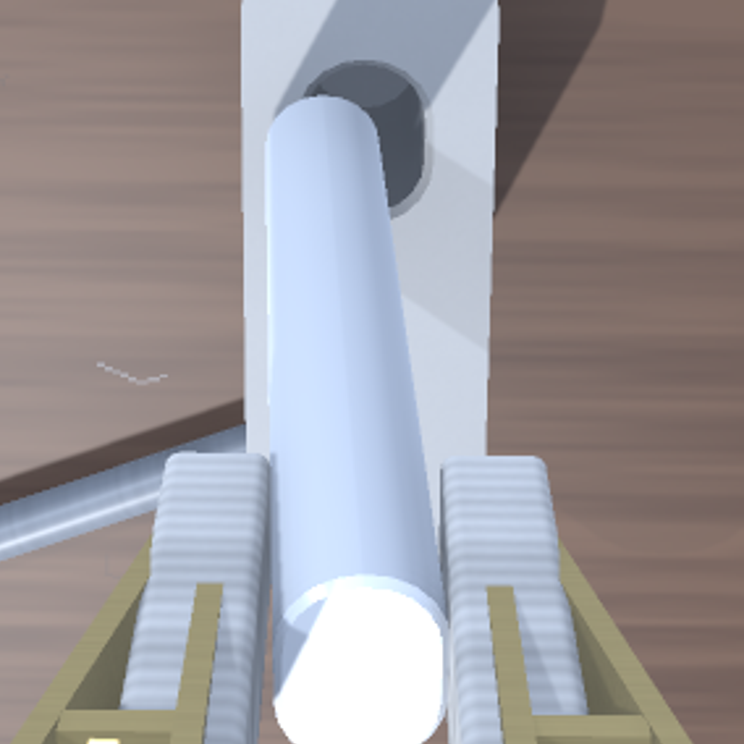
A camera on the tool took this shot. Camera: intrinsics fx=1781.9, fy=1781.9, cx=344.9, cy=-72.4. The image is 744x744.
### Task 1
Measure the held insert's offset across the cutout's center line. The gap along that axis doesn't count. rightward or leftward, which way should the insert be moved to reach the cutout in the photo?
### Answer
rightward
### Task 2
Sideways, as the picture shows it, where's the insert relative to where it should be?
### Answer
Too far left
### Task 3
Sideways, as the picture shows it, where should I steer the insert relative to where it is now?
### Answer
Further right
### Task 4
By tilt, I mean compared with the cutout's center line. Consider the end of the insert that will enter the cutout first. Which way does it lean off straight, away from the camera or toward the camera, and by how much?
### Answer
Toward the camera, 4°
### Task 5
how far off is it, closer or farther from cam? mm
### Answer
farther, 2.0 mm
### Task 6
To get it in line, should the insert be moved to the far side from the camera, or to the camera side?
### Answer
To the camera side, 2.0 mm.
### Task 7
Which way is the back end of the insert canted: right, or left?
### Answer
It's canted right.
